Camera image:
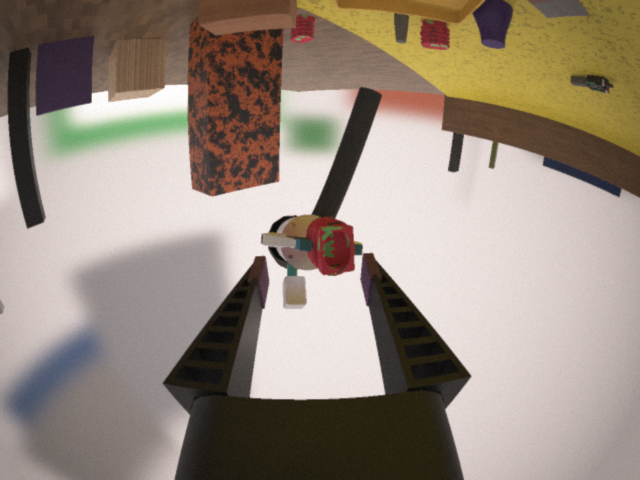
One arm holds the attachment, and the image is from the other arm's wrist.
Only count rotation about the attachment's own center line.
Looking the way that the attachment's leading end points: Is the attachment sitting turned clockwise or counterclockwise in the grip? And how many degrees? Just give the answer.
10.9° clockwise

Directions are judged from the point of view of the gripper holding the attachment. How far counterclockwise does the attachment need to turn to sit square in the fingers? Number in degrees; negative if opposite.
+10.9
